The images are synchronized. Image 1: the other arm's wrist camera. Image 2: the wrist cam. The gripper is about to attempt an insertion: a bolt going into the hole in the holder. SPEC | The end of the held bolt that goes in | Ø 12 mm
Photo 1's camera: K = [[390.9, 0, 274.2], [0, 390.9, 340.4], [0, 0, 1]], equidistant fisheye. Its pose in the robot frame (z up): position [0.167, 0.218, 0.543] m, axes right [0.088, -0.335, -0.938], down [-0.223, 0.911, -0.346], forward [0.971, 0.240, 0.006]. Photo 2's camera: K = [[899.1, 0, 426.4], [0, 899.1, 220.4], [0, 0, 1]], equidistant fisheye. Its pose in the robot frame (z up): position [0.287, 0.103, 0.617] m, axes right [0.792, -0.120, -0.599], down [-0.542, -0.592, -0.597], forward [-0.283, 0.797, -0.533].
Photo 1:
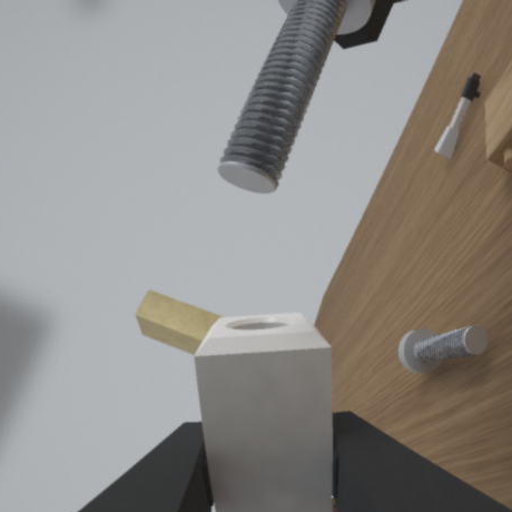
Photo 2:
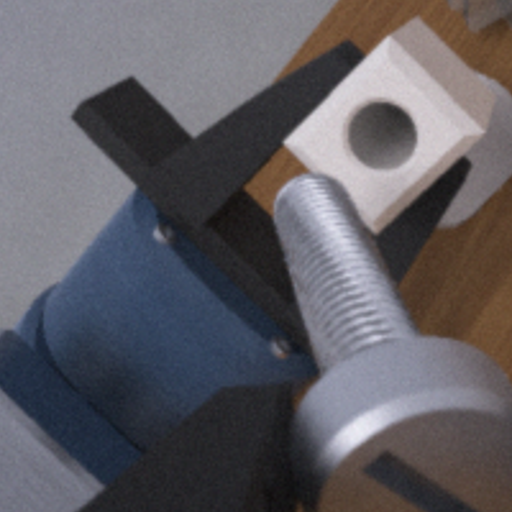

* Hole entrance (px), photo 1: (259, 323)
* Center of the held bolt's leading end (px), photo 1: (246, 180)
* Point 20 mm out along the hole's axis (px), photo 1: (253, 224)
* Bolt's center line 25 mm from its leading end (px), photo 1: (288, 78)
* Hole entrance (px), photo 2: (381, 137)
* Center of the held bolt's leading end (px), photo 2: (312, 208)
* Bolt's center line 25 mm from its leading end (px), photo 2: (346, 294)
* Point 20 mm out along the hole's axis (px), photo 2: (358, 167)
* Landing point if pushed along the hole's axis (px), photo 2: (350, 160)
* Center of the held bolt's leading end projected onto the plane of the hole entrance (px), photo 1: (255, 329)
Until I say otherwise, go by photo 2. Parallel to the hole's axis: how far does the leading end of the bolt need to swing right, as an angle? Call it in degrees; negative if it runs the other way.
+23.1
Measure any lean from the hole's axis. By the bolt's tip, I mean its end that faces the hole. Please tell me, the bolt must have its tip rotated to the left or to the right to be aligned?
To the right.
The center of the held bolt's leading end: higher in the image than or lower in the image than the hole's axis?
Lower
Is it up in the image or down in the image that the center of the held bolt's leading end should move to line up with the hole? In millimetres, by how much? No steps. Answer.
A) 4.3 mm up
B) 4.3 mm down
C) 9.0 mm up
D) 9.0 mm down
A
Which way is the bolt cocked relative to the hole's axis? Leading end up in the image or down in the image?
Up
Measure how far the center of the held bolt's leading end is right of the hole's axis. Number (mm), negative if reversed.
-5.5
